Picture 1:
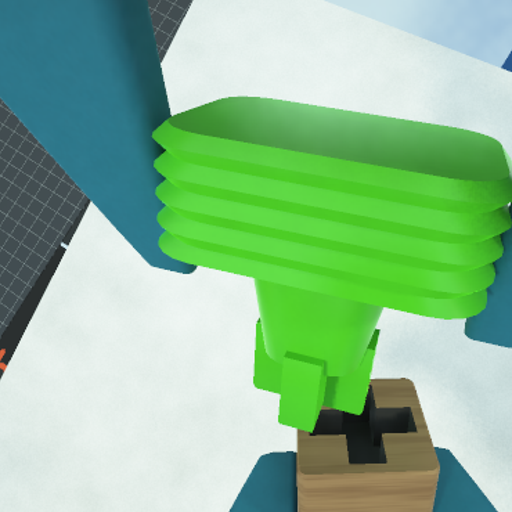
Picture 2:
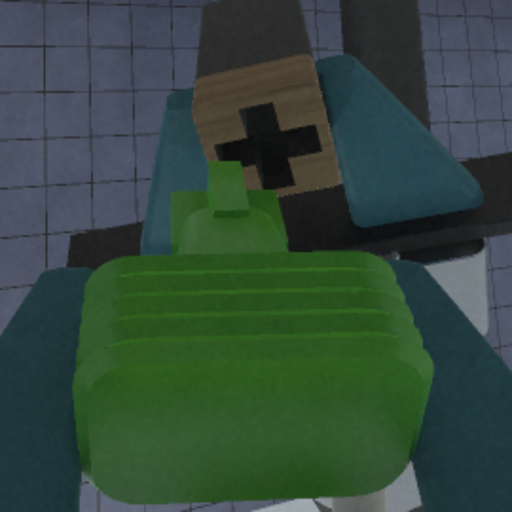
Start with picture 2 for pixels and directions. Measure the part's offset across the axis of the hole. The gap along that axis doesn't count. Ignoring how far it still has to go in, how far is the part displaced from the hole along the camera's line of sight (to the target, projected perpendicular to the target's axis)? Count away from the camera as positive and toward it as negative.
+4.3 mm
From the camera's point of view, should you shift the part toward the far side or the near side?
The near side
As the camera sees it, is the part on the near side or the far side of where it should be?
the far side
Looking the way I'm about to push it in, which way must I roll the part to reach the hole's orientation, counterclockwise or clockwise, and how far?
Counterclockwise, 16.9°.
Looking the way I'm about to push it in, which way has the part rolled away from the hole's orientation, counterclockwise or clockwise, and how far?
Clockwise, 16.9°.
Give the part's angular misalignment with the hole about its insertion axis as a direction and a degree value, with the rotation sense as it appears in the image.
clockwise 16.9 deg
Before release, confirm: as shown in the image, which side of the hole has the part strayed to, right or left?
Left
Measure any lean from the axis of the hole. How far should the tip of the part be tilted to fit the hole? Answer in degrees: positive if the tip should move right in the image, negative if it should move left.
+5.8°
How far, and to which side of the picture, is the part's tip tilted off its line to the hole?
5.8° to the left
